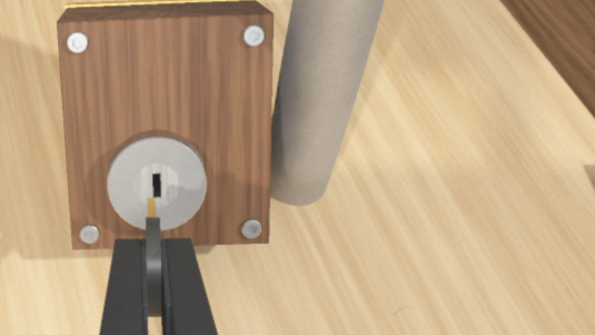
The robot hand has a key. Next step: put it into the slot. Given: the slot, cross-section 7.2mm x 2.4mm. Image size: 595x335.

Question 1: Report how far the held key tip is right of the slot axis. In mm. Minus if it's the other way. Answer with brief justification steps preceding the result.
Tip at [151, 206], slot at [156, 185]
Gap along the axis ≈ 14.5 mm
Pushed straight in, it lands at [150, 187]
Its miss has a component of 6.6 px left
Scale that way ≈ 3.59 px/mm
Offset = 6.6 / 3.59 = 1.8 mm
So: -1.8
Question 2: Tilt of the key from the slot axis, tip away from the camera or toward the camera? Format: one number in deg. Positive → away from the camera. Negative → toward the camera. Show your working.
Tip at [151, 206]
30 mm back along its center line: [152, 252]
If it were straight, that would be at [153, 255]
The difference has a component of 2.6 px toward the camera
At about 4.08 px/mm, that's 2.6 / 4.08 = 0.6 mm
Its tail end leans asin(0.6 / 30) = 1° that way, so its tip points away from the camera
So: 1
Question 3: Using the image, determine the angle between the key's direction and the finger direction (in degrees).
2
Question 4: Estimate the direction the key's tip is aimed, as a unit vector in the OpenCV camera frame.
[0.02, -0.30, 0.95]
